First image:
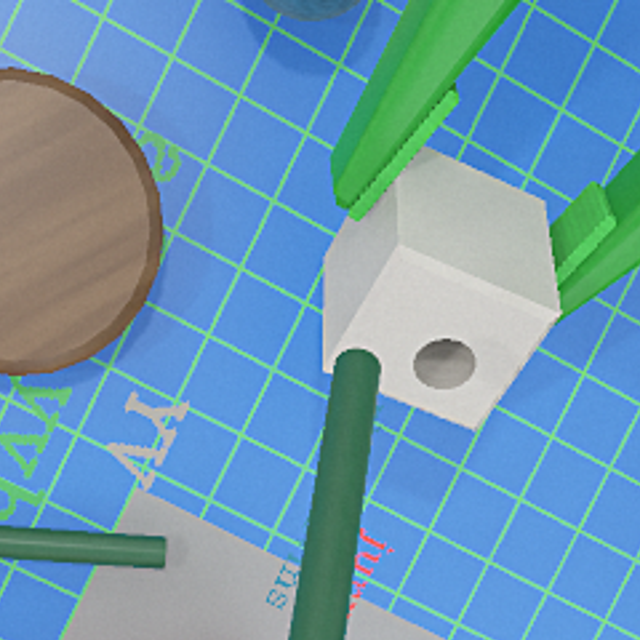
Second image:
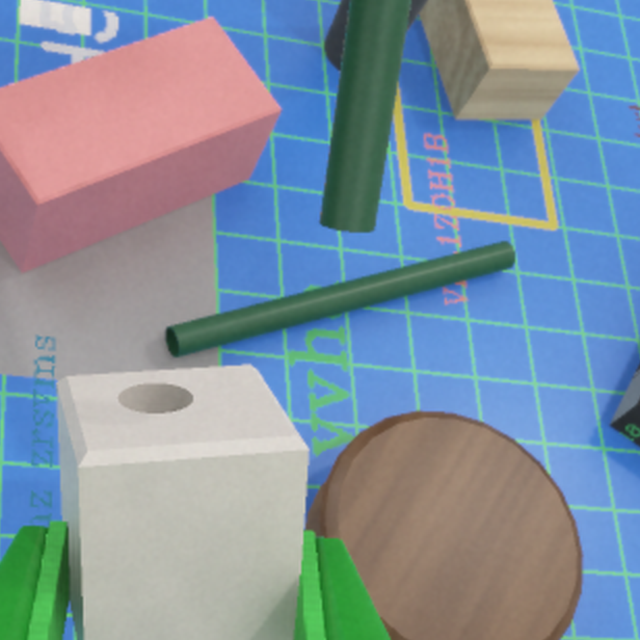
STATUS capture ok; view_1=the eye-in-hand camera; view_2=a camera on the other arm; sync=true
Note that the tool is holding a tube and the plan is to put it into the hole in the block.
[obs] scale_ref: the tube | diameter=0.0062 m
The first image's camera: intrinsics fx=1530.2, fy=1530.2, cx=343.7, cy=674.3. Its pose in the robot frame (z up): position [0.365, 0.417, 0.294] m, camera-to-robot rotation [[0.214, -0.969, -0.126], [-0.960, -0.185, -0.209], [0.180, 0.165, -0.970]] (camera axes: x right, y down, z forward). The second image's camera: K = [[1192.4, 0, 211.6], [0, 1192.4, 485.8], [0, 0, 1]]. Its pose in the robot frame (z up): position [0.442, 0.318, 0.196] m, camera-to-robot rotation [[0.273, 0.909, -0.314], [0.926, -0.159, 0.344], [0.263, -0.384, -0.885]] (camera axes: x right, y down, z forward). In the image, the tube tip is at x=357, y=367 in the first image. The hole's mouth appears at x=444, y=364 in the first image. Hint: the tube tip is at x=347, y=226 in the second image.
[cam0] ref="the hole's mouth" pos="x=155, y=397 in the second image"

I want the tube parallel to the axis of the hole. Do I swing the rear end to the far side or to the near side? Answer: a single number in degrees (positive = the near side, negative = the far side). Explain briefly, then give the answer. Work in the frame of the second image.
If it were straight, the tube would be seen about 75° from end-on
It's seen about 78° from end-on
Its rear end leans 78 - 75 = 3° to the far side, so its tip points to the near side
So: 3

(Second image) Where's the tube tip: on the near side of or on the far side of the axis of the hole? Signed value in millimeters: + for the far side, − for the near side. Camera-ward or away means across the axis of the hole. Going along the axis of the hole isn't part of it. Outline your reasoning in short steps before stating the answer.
The second image: tip at x=347, y=226, hole at x=155, y=397
The first image: tip at x=357, y=367, hole at x=444, y=364
Let g be the gap along the axis, d the offset away from the second image's camera, and s the offset to the right in the second image
s ≈ 21.5 mm
In the second image it looks 18.9 mm out along the axis: 0.92 g + 0.4 d - 0.03 s = 18.9
In the first image it looks -11.3 mm across the axis (right is positive): -0.72 d - 0.69 s = -11.3
Solving: g = 23.4 mm, d = -4.9 mm
So: -4.9

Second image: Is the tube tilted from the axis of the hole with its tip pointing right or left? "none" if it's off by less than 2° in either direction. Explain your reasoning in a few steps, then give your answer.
Tip at x=347, y=226
20 mm back along its center line: x=375, y=33
If it were straight, that would be at x=361, y=33
The difference has a component of 15.2 px right
At about 9.76 px/mm, that's 15.2 / 9.76 = 1.6 mm
Its rear end leans asin(1.6 / 20) = 5° that way, so its tip points left
So: Left
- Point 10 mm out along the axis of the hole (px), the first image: x=447, y=407
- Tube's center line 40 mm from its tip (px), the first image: x=324, y=585
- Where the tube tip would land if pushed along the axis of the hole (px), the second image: x=332, y=420
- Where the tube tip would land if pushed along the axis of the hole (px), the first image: x=357, y=262
